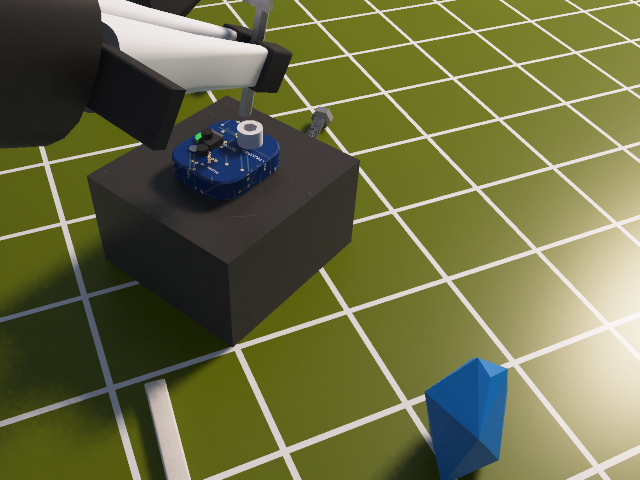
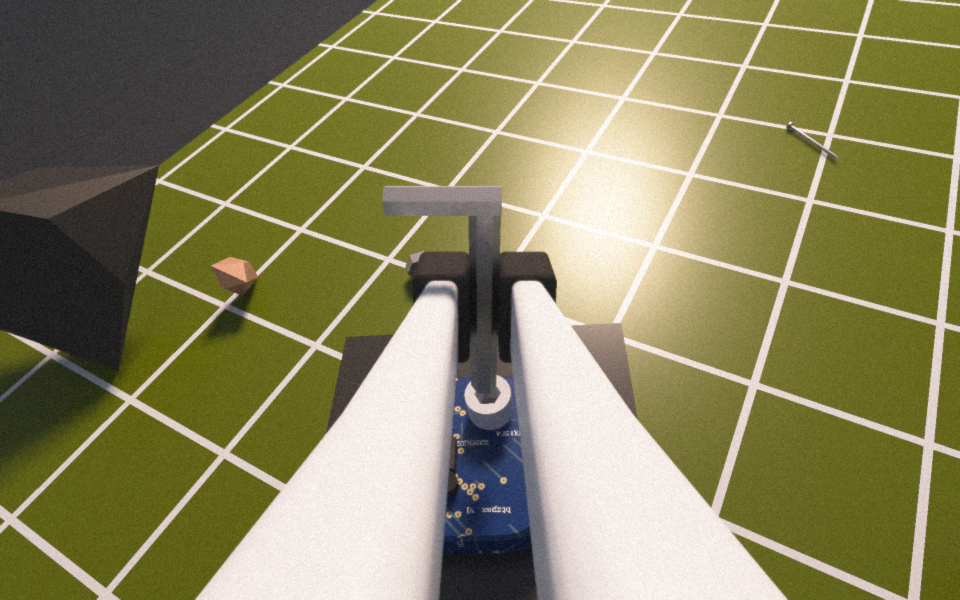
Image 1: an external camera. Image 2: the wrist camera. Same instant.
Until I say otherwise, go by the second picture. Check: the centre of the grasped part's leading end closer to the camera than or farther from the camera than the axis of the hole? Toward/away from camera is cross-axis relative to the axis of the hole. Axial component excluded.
closer
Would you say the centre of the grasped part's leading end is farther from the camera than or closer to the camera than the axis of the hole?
closer
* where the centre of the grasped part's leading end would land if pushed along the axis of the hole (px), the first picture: [245, 130]
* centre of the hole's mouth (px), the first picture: [249, 127]
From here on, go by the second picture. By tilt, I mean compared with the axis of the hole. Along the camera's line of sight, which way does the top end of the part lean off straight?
Away from the camera
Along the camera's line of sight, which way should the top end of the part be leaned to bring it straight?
Toward the camera
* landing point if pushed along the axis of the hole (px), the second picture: [487, 404]
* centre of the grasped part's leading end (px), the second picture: [483, 386]
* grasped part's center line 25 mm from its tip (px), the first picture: [252, 66]
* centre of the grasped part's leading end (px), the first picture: [244, 114]
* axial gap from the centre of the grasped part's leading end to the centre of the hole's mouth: 9.0 mm
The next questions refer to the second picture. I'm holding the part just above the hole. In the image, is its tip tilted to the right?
No
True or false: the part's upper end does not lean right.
false
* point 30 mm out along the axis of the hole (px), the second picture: [474, 323]
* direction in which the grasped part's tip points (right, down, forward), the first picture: [-0.22, 0.74, 0.64]
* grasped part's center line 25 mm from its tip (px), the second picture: [484, 312]
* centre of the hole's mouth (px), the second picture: [487, 393]
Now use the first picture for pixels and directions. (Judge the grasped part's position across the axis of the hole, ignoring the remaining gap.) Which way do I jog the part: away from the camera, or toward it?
away
